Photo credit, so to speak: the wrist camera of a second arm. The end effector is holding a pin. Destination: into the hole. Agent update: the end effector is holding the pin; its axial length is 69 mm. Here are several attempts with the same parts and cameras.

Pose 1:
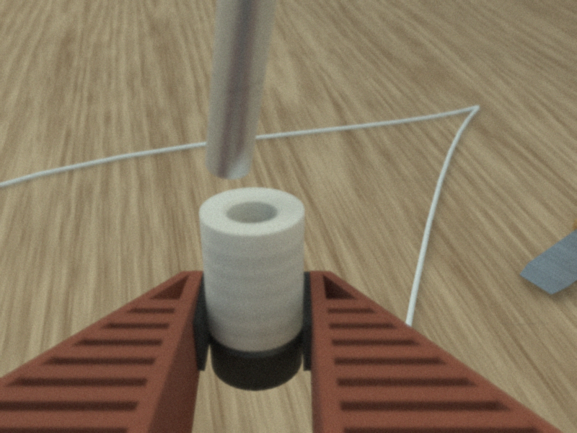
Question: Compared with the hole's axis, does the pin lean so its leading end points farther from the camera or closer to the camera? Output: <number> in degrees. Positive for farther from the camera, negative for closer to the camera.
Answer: 19

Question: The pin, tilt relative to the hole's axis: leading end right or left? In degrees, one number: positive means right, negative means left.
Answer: -7

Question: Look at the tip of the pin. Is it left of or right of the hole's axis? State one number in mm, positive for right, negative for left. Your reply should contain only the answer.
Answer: -3.3
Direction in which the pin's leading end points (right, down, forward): [-0.16, 0.68, 0.71]

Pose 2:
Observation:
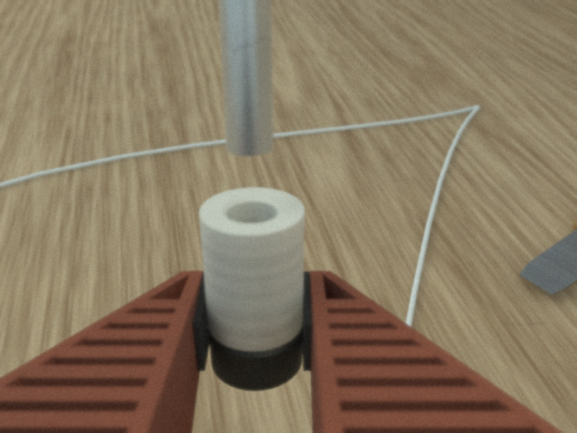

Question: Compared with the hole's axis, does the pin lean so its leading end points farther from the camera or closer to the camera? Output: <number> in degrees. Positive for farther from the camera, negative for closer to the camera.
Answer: 0

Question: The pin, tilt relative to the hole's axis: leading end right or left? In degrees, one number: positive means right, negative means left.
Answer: 0

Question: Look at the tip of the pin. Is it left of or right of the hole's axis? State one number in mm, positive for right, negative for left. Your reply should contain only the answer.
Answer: 0.0
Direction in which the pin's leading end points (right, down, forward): [0.00, 0.89, 0.46]

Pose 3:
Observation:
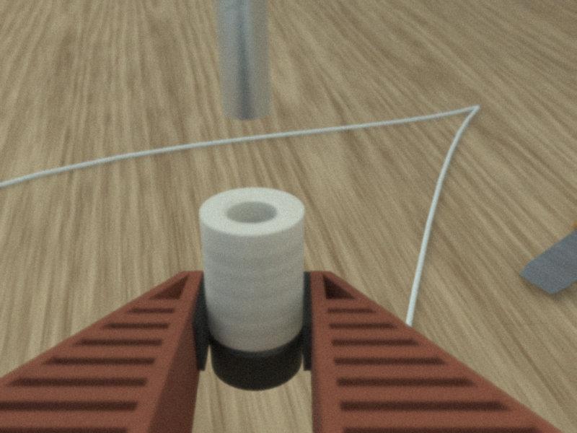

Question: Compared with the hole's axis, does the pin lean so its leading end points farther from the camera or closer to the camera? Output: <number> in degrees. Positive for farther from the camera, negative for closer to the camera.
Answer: 4

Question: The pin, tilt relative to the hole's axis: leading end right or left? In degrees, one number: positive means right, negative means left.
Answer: 2

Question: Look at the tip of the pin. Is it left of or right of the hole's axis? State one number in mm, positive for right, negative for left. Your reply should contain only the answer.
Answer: -0.2
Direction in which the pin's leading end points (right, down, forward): [0.02, 0.85, 0.52]

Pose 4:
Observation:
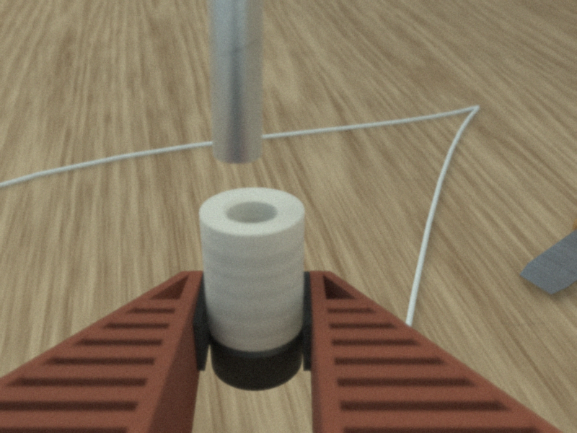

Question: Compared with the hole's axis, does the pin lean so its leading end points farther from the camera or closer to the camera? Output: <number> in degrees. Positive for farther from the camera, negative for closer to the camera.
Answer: 3

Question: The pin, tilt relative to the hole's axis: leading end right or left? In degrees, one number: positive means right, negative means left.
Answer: -2

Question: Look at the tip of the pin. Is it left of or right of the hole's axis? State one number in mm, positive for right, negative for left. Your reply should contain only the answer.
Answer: -1.8
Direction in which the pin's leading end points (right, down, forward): [-0.03, 0.86, 0.51]

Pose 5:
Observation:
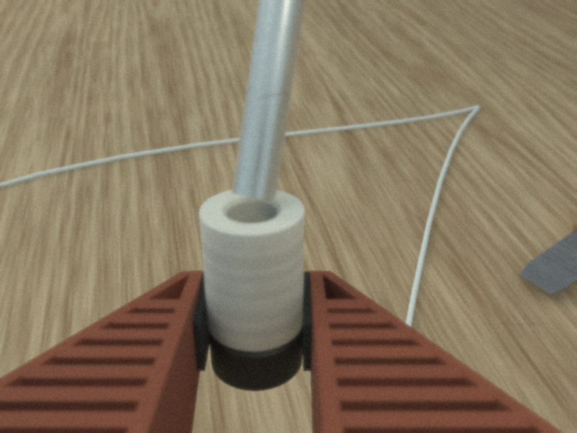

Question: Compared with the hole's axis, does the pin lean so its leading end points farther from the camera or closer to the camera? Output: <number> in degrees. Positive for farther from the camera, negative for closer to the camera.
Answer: -22

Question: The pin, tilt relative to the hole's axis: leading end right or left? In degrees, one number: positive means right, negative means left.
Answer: -10

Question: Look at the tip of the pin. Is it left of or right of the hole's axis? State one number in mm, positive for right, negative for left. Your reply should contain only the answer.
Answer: 0.3
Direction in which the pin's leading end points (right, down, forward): [-0.15, 0.98, 0.09]

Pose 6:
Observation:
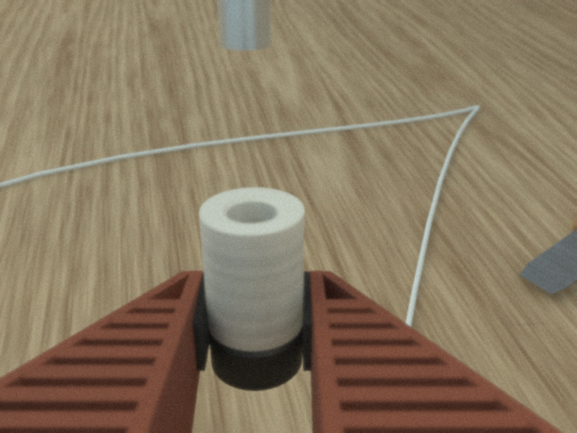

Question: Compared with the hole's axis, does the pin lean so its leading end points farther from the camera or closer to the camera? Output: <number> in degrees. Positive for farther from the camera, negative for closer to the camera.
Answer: 0

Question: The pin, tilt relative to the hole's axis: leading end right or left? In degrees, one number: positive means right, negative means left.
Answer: 0

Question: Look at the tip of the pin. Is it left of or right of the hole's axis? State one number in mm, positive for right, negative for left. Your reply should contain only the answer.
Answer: -0.2
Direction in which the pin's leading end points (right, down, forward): [0.00, 0.89, 0.46]

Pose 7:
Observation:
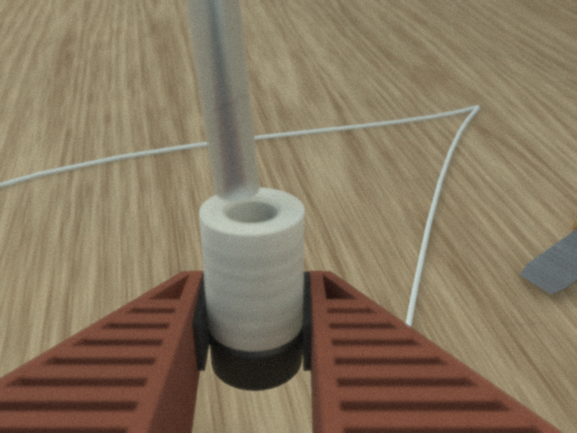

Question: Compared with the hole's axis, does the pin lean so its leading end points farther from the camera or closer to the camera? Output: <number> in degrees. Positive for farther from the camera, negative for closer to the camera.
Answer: 7

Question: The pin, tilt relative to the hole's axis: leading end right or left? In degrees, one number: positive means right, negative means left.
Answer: 4

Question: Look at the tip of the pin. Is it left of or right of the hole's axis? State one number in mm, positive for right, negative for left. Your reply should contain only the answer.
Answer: -2.2
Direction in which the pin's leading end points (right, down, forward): [0.06, 0.82, 0.57]

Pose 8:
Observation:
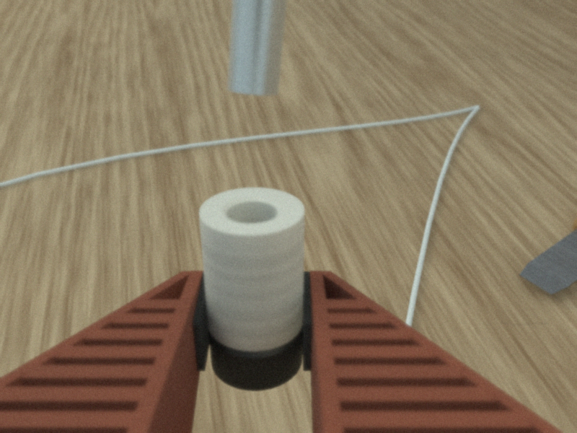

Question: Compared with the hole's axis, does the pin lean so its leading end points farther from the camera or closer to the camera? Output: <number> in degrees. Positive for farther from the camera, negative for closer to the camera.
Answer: -9

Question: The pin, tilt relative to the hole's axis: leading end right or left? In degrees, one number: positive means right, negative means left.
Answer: -6

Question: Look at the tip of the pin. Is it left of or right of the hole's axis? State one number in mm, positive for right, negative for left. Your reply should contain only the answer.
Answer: 0.6
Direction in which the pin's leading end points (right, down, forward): [-0.10, 0.94, 0.32]
